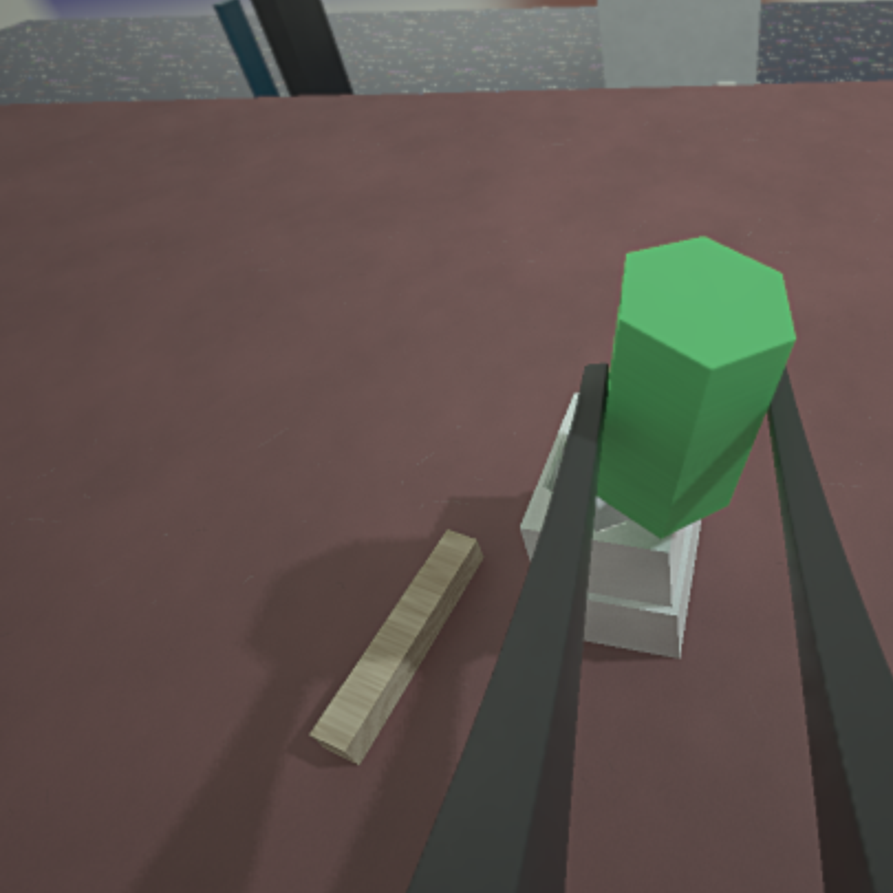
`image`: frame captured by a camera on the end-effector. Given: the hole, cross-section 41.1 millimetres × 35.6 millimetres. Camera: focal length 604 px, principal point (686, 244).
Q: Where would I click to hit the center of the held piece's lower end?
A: (662, 464)

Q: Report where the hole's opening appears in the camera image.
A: (616, 463)

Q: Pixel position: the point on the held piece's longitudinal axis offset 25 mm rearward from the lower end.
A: (677, 407)

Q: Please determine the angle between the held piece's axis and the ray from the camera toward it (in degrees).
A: 33.4

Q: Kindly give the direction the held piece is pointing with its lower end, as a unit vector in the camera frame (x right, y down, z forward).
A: [-0.17, 0.78, 0.60]

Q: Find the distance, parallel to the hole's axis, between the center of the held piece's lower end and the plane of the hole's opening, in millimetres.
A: 12.0 mm

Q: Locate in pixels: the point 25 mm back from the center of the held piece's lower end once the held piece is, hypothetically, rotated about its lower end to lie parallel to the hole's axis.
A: (659, 404)

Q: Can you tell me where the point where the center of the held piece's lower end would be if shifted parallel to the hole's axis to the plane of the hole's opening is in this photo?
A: (664, 490)

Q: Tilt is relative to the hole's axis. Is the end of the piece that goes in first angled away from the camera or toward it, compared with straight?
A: away

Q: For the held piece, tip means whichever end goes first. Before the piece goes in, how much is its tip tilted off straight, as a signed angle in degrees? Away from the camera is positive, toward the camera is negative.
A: +3.0°

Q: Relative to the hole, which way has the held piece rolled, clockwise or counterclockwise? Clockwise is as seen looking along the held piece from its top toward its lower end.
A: Counterclockwise

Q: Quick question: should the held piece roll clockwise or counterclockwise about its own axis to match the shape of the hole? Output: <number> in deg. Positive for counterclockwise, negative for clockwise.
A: -10.5

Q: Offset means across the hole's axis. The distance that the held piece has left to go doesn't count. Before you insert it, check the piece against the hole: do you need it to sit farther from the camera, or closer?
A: Farther

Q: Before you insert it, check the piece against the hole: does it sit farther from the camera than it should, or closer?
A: Closer
